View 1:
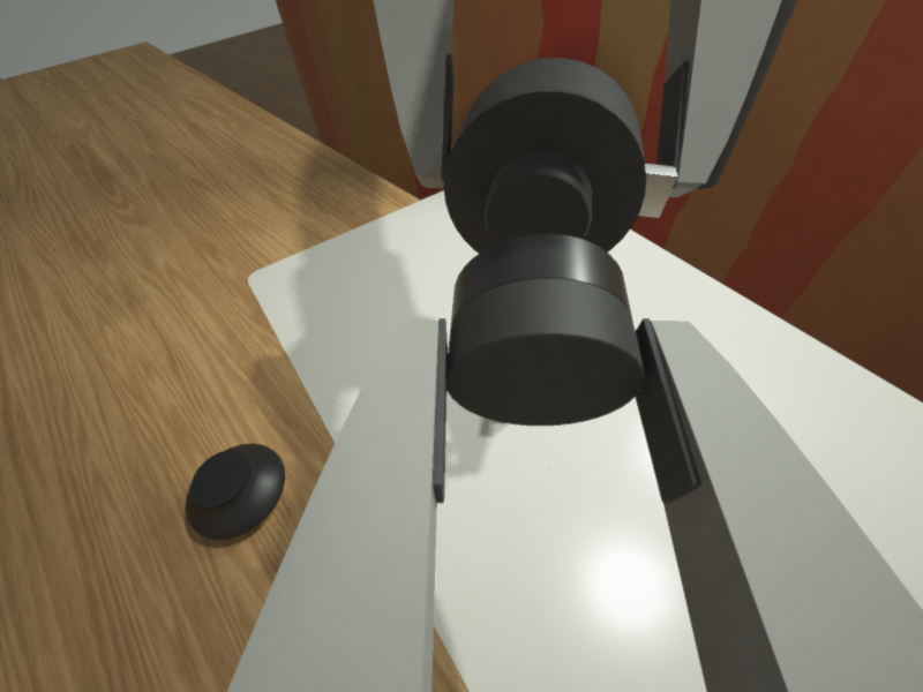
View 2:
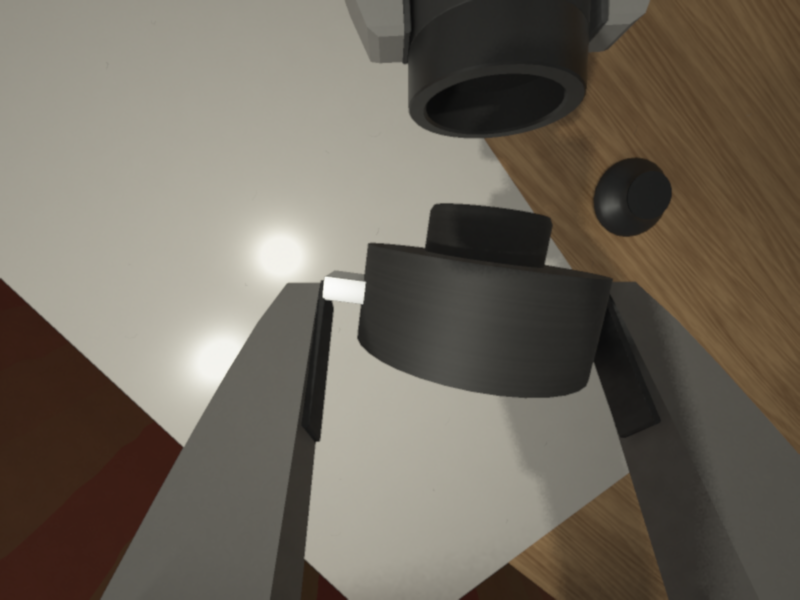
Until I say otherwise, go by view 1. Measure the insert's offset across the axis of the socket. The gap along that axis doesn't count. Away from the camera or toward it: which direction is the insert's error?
Toward the camera.
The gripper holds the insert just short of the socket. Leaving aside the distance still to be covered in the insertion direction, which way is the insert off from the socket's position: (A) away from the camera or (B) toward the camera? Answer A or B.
B
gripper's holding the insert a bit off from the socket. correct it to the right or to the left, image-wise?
to the left
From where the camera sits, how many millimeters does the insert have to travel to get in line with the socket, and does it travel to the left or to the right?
1.0 mm, to the left
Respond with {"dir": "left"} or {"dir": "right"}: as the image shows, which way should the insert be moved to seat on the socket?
{"dir": "left"}
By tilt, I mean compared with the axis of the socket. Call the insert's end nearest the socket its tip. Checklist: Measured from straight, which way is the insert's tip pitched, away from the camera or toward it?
The tip is pitched 6.4° toward the camera.
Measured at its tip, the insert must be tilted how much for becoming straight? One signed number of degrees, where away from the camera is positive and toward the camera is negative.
+6.4°
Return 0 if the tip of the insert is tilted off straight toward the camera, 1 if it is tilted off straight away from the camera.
0
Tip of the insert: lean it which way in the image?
Right
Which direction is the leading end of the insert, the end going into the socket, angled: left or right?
left
